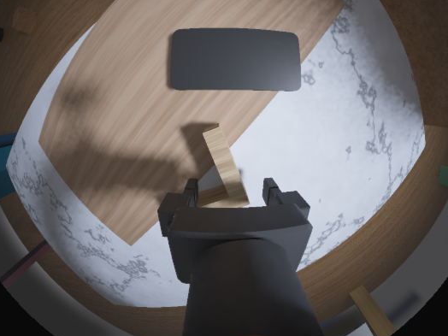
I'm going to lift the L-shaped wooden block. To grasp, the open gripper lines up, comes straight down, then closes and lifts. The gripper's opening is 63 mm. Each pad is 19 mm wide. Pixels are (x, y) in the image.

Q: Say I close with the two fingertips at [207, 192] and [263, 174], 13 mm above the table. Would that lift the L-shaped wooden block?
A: No
